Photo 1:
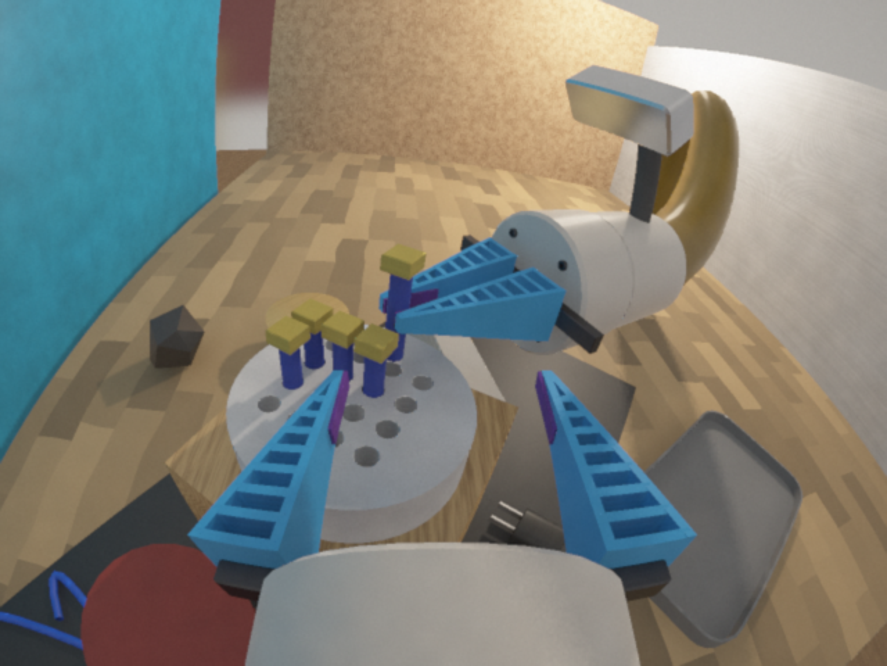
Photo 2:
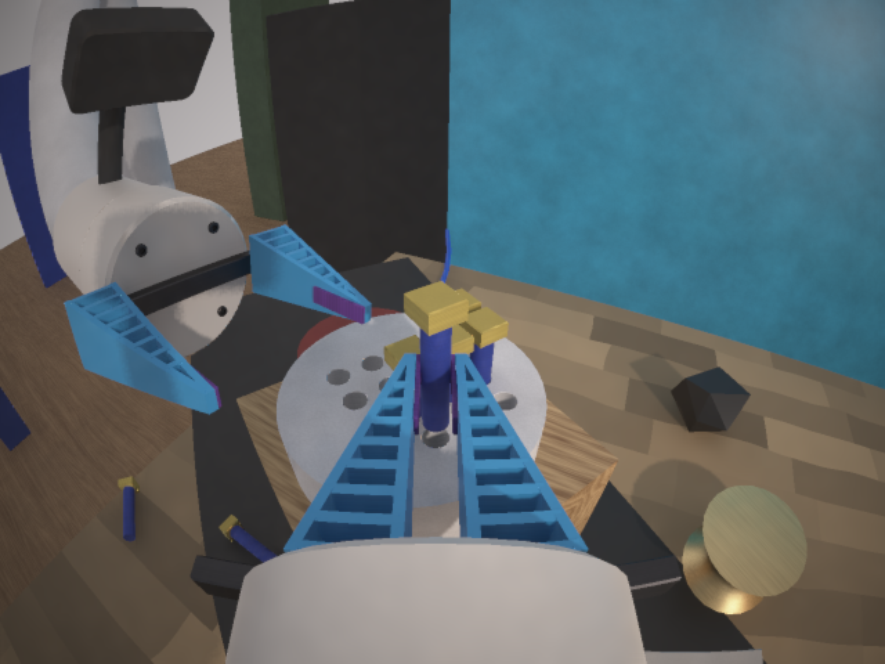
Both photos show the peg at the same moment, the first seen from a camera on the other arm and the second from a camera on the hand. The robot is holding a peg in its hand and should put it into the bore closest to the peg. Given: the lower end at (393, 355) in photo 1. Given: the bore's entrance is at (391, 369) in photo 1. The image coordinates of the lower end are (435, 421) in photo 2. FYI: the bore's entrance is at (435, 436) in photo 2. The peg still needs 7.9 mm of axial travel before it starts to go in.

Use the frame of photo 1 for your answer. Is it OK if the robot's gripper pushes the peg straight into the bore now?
Yes. It's lined up and straight, so guide it straight in.

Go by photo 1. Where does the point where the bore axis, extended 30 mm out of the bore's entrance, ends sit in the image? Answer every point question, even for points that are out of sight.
(397, 311)

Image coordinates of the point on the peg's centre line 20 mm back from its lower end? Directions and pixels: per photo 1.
(397, 316)

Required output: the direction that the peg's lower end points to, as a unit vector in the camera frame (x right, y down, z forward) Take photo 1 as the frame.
[-0.15, 0.79, 0.60]

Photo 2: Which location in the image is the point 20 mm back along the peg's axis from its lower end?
(435, 376)

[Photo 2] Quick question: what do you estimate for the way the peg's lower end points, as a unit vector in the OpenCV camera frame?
[0.00, 0.82, 0.58]

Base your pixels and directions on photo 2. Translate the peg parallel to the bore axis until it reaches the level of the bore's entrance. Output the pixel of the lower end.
(435, 437)

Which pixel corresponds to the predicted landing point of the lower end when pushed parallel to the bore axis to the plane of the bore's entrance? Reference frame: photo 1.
(391, 369)
